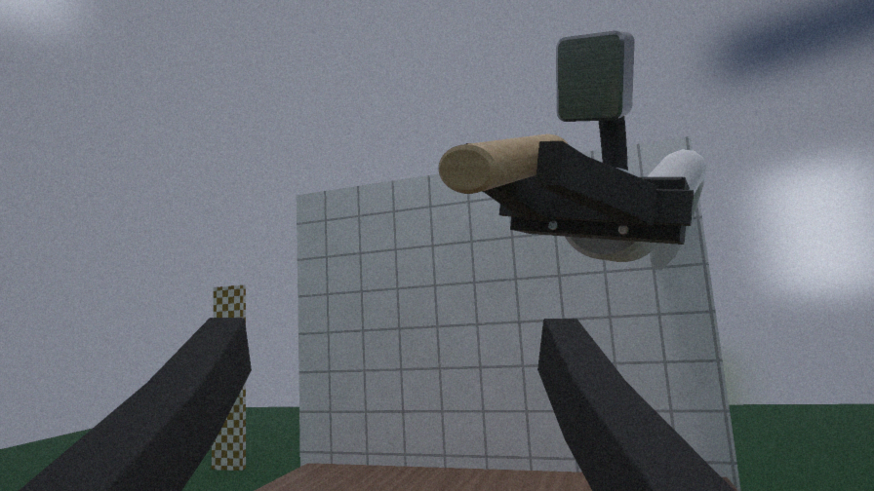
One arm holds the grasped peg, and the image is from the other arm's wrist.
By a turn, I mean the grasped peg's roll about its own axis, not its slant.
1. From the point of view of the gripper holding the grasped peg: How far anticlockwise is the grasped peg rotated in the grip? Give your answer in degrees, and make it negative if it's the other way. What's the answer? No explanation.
0
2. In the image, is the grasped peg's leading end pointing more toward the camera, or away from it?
Toward
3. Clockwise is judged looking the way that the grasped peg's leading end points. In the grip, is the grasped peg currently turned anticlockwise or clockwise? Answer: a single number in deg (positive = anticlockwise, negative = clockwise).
0
